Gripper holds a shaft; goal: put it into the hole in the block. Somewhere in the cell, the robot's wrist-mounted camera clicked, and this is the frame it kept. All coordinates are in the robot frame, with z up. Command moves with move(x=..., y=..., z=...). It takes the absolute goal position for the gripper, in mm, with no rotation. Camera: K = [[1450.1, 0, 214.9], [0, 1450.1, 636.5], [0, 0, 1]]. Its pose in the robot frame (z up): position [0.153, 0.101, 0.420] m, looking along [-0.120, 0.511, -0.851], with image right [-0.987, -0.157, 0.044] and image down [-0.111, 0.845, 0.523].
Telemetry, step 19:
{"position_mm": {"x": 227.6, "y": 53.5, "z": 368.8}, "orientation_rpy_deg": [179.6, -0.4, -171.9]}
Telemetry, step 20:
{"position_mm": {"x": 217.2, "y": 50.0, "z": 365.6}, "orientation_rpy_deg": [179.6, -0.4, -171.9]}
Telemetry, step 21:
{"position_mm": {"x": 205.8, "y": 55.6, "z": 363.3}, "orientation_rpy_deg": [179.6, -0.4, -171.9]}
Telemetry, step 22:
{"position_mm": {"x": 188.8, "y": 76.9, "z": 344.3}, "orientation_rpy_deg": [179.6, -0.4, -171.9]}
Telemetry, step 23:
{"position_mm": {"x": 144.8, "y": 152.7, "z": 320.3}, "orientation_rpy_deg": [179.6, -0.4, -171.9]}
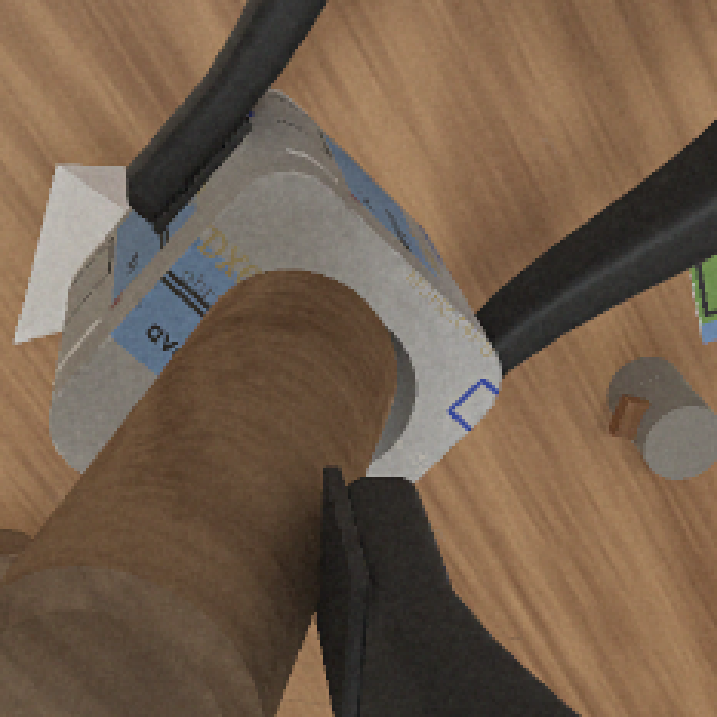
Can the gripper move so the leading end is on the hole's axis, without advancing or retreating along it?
move(x=136.1, y=165.6, z=320.4)
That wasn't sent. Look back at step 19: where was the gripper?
{"x": 227.6, "y": 53.5, "z": 368.8}
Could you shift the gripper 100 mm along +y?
move(x=144.8, y=252.7, z=320.3)
